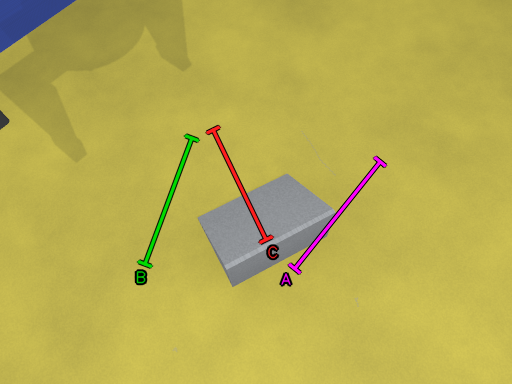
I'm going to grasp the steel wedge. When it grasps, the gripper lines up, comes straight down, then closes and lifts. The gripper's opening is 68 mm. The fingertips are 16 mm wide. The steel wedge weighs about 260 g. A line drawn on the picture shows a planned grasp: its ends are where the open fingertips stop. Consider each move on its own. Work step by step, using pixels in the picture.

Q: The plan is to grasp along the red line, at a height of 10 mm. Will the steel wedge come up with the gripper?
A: Open fingertips: [213, 130] and [266, 239]
Way in: a finger hits the steel wedge at [290, 230].
Answer: No

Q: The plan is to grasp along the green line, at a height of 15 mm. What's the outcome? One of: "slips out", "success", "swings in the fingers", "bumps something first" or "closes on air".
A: Open fingertips: [145, 264] and [191, 138]
Way in: clear.
Between the pads: nothing. They close 16 mm to the side of it.
Answer: closes on air
